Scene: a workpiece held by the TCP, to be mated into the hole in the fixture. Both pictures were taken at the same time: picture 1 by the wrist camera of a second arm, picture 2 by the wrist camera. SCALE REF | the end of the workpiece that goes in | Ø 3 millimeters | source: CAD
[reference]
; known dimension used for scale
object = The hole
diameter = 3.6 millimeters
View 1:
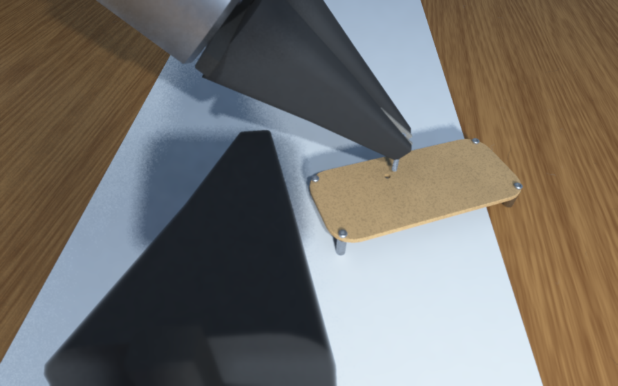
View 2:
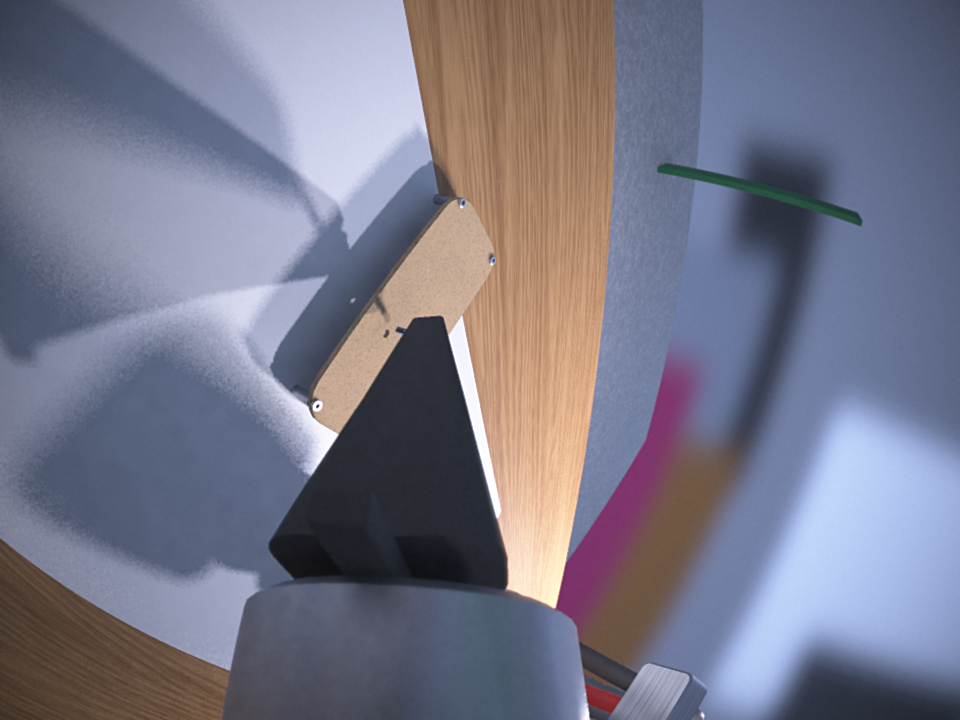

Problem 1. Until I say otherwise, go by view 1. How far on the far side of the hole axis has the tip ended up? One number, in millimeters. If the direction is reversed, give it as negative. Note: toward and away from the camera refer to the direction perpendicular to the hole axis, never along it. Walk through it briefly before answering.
View 1: tip at (394, 170), hole at (387, 176)
View 2: tip at (397, 329), hole at (386, 333)
Let g be the gap along the axis, d the offset away from view 1's camera, and s the offset to the right in view 1
s ≈ 3.0 mm
In view 1 it looks 4.2 mm out along the axis: 0.73 g + 0.69 d - 0.01 s = 4.2
In view 2 it looks 3.8 mm out along the axis: 0.71 g - 0.44 d + 0.55 s = 3.8
Solving: g = 4.1 mm, d = 1.8 mm
=> 1.8
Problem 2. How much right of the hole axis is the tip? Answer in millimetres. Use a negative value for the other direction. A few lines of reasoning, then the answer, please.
Tip at (394, 170), hole at (387, 176)
Gap along the axis ≈ 4.1 mm
Pushed straight in, it lands at (393, 175)
Its miss has a component of 5.4 px right
Scale that way ≈ 1.8 px/mm
Offset = 5.4 / 1.8 = 3.0 mm
=> 3.0
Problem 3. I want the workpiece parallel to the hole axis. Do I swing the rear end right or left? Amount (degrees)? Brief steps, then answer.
Tip at (394, 170)
10 mm back along its center line: (397, 155)
If it were straight, that would be at (397, 156)
The difference has a component of 0.3 px left
At about 1.88 px/mm, that's 0.3 / 1.88 = 0.2 mm
Its rear end leans asin(0.2 / 10) = 1° that way, so its tip points right
=> right, 1°
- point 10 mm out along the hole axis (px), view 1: (390, 163)
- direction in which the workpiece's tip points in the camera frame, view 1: [-0.03, 0.74, 0.67]
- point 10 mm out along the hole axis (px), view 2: (402, 340)
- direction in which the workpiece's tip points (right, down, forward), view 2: [-0.77, -0.25, 0.58]
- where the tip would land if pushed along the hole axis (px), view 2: (391, 327)
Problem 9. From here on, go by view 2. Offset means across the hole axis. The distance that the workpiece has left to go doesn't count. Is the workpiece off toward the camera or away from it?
away
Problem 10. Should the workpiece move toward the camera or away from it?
toward
